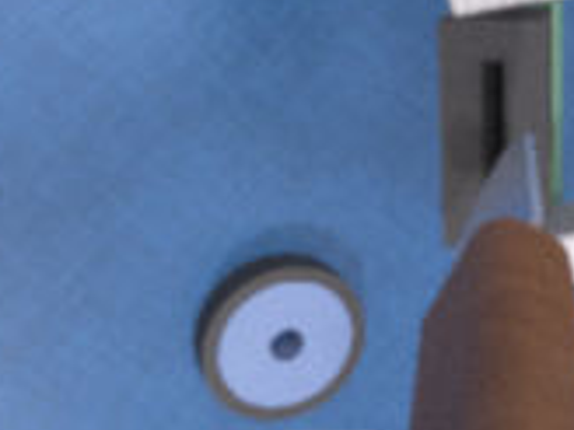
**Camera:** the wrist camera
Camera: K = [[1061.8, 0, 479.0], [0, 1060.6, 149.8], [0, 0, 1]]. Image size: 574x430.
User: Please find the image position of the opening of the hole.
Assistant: (492, 137)

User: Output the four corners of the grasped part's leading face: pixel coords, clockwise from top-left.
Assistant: (505, 148), (509, 151), (480, 200), (477, 198)

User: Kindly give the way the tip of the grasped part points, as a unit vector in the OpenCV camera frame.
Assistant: [0.01, -0.33, 0.94]

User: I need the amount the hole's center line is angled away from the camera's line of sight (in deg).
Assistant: 13 deg

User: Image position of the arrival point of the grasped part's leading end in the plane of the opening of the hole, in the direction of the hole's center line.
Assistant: (495, 169)

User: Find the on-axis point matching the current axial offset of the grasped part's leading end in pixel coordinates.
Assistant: (490, 142)

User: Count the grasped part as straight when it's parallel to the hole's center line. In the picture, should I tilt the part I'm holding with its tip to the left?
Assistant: No

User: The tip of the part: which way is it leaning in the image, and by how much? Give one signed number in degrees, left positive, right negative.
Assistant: 6°

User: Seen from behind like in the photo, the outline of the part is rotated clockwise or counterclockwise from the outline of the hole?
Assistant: clockwise

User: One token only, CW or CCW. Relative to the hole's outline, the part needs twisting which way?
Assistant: CCW

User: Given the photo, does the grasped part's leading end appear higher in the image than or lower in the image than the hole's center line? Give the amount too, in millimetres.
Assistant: lower, 5.0 mm

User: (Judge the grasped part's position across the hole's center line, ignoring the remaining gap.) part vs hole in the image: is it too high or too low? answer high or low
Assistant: low

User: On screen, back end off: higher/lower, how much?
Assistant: Lower, 6°

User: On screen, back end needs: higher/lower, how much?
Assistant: Higher, 6°
